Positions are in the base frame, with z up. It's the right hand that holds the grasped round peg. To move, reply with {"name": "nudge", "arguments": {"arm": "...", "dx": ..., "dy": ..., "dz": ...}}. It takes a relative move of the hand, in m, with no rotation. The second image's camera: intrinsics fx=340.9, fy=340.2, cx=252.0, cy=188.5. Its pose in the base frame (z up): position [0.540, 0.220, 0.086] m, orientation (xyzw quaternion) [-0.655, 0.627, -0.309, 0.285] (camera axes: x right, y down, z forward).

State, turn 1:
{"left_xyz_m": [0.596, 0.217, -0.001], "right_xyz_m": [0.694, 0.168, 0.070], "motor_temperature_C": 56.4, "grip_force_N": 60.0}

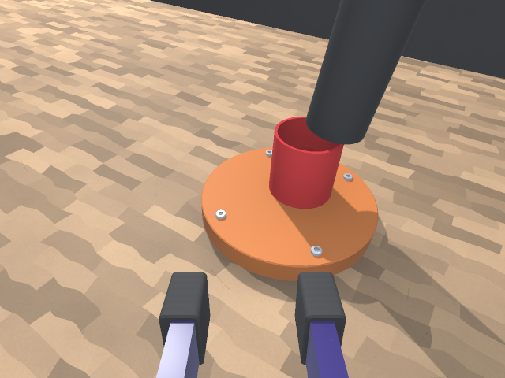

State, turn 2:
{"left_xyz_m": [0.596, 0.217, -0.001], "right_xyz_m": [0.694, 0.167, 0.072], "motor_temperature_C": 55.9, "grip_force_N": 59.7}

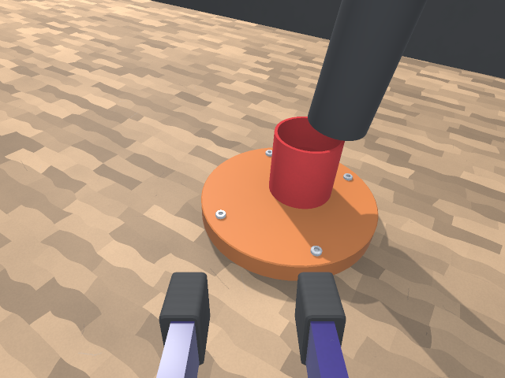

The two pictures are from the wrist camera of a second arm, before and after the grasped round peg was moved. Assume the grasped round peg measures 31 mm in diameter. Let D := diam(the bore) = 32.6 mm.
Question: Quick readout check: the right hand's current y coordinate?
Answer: 0.167
